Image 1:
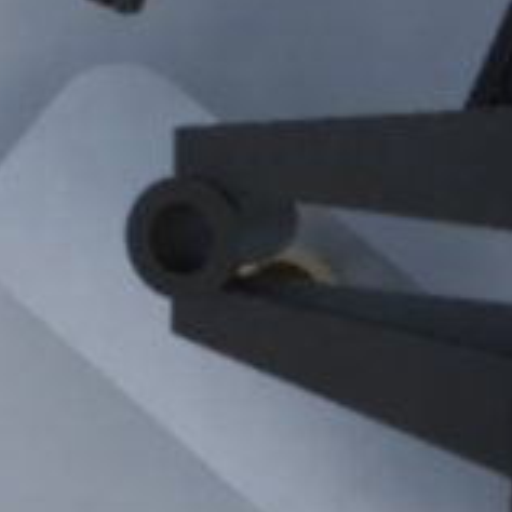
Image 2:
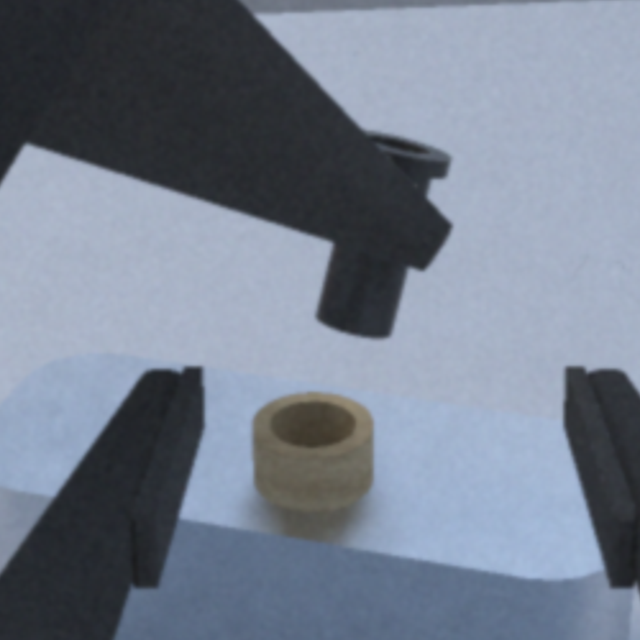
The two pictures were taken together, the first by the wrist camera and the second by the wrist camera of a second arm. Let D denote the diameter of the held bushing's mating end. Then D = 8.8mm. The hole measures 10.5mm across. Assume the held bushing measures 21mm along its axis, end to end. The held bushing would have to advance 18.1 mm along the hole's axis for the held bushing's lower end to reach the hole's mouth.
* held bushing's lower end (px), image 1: x=259, y=219
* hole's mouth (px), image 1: x=278, y=303
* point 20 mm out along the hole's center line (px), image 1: x=270, y=309
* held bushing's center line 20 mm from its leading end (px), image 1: x=183, y=237
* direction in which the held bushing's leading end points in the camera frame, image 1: [0.41, 0.00, 0.91]
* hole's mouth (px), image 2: x=312, y=423
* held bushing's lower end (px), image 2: x=353, y=324
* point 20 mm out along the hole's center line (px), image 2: x=310, y=275
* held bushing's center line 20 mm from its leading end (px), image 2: x=397, y=149
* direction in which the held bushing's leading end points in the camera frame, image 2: [-0.24, 0.93, 0.29]
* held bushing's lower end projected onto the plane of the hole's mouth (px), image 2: x=353, y=461
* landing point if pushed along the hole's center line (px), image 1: x=267, y=224
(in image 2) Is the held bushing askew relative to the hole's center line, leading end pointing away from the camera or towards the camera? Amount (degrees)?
towards, 14°
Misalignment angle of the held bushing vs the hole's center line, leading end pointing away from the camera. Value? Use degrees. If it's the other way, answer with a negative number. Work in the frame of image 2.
-14
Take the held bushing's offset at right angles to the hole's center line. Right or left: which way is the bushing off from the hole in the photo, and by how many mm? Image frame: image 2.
Right, 4.8 mm
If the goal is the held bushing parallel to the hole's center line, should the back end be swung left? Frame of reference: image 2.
yes
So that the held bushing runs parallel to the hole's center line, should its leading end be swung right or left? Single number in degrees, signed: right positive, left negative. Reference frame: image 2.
14
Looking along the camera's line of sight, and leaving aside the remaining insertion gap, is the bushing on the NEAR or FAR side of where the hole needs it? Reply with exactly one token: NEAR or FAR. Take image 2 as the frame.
NEAR
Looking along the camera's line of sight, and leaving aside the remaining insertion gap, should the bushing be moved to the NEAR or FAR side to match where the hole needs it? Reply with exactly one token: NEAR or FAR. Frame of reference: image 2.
FAR
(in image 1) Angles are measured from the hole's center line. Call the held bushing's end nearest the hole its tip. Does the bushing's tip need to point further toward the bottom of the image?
Yes
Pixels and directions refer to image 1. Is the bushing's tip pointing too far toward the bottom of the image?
No
